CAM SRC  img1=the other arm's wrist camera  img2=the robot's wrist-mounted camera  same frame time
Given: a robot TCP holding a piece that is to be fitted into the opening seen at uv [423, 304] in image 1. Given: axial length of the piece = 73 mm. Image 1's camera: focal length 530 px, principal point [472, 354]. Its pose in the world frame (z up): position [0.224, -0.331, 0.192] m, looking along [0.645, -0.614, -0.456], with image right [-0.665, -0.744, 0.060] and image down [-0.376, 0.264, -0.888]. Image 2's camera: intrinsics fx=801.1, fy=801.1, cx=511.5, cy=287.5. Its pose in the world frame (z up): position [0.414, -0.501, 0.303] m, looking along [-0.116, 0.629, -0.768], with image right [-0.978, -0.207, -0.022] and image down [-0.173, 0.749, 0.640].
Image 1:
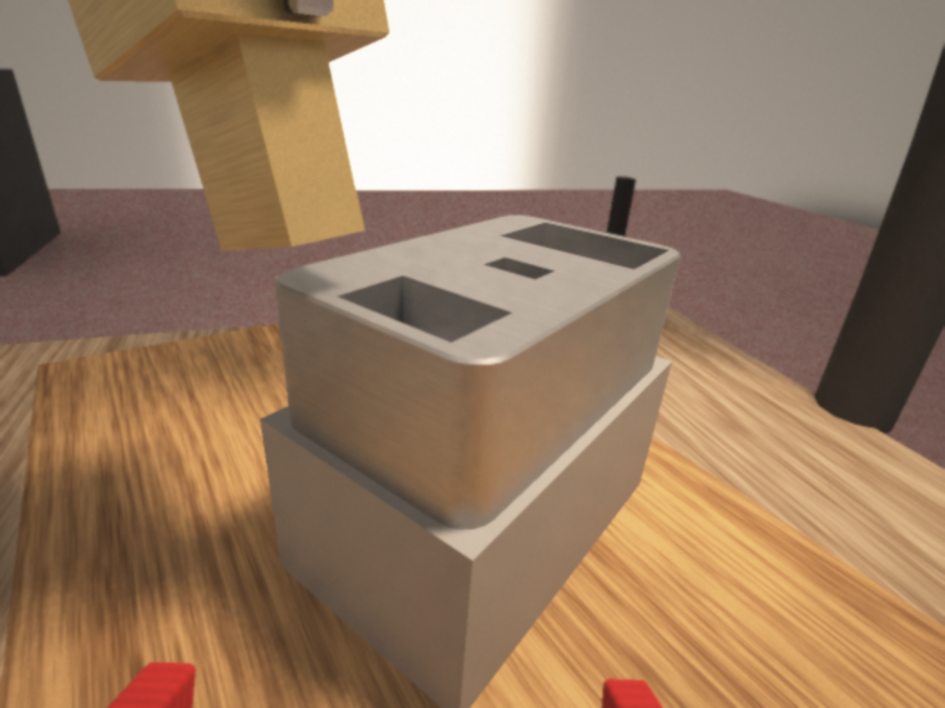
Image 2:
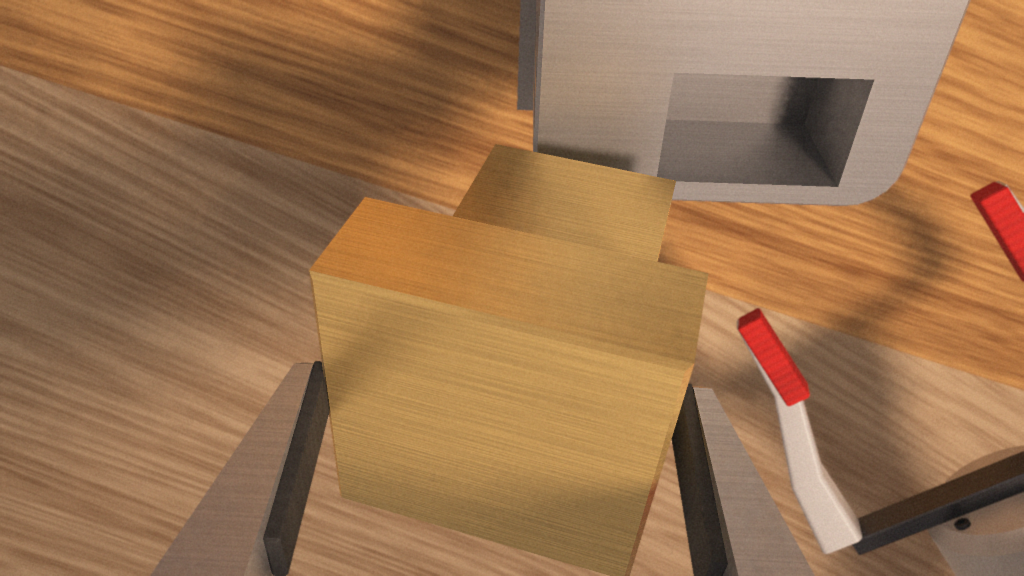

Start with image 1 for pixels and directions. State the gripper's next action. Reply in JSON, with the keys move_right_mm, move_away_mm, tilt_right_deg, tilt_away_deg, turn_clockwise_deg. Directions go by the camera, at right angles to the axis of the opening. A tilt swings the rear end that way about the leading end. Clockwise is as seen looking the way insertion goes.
{"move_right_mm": 38.6, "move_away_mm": -22.9, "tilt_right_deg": 10, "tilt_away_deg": -11, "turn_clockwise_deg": -2}
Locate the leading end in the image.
[291, 241]
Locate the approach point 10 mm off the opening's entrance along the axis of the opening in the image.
[424, 272]
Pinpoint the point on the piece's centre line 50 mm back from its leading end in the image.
[245, 61]
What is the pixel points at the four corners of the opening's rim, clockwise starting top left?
[336, 296], [402, 275], [513, 312], [451, 342]
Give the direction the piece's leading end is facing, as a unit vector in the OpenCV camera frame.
[0.15, 0.94, 0.32]
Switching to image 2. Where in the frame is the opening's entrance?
[760, 132]
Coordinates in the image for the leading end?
[577, 207]
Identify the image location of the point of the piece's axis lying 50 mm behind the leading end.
[520, 351]
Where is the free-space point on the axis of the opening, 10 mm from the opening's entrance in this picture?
[769, 154]
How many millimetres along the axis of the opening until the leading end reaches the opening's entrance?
12.7 mm
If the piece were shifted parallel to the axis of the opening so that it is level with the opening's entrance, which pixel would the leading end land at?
[575, 178]
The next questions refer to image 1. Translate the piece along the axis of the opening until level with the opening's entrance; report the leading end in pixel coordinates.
[295, 280]
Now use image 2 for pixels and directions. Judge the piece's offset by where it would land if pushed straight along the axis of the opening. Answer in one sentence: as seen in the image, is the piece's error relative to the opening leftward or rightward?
Its error is leftward.
